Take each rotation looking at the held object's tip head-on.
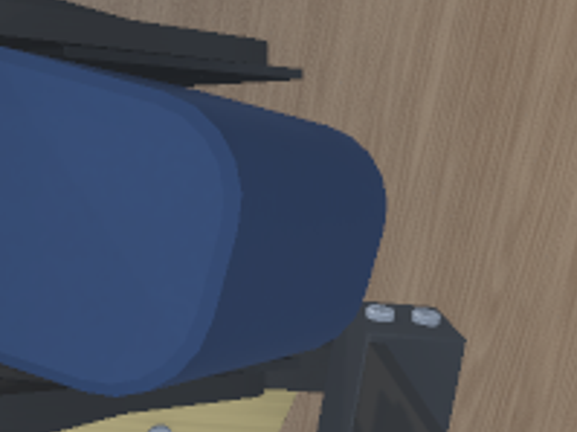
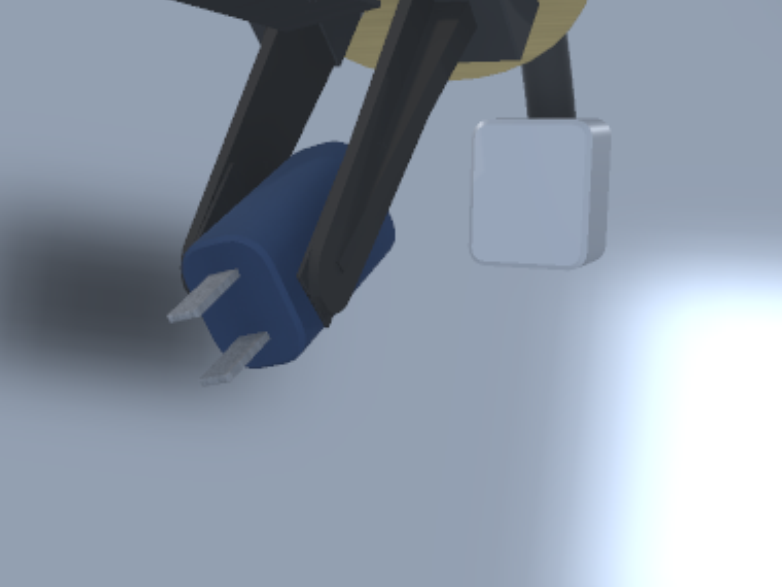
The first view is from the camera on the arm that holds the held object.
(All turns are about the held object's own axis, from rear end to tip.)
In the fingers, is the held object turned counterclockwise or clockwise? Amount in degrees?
counterclockwise, 15.2 degrees
